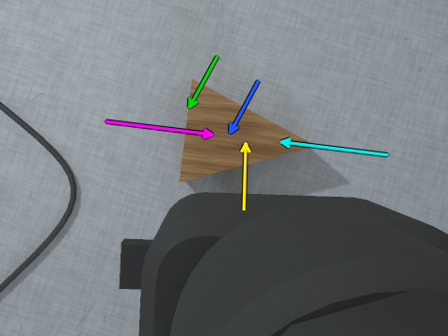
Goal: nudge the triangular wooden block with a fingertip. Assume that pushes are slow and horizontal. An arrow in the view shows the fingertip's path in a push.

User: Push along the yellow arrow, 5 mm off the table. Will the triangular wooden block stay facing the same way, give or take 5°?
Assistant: No.
